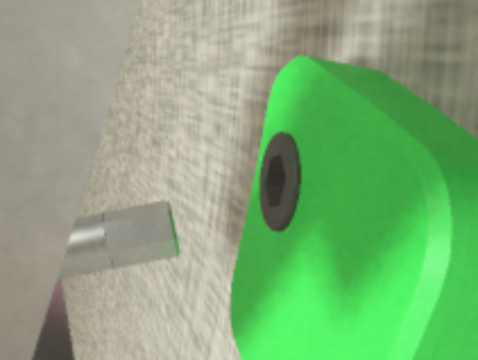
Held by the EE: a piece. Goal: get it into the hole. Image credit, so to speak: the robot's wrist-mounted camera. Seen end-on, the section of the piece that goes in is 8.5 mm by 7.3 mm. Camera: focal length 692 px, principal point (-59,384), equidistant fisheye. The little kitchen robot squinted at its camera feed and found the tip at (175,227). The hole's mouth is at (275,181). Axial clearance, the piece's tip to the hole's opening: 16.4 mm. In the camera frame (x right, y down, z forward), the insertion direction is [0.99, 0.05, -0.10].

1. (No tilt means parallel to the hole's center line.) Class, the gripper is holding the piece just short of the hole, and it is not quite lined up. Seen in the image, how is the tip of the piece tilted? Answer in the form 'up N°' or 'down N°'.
up 16°

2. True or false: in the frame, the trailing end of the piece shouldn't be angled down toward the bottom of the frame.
True

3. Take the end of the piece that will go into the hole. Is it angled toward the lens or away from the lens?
Toward the lens

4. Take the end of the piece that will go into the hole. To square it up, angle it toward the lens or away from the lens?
Away from the lens

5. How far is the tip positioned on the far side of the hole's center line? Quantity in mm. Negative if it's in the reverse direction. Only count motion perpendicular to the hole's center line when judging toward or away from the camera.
-3.5

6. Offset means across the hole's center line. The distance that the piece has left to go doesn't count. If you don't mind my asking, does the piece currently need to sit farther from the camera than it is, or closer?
farther

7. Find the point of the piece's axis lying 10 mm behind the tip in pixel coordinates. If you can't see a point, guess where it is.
(108,240)

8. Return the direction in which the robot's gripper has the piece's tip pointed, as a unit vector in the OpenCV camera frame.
[0.92, -0.16, -0.36]

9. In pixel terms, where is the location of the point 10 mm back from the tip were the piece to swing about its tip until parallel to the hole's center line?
(107,222)

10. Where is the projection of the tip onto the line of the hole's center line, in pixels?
(173,170)

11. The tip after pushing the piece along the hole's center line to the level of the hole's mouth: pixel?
(279,237)
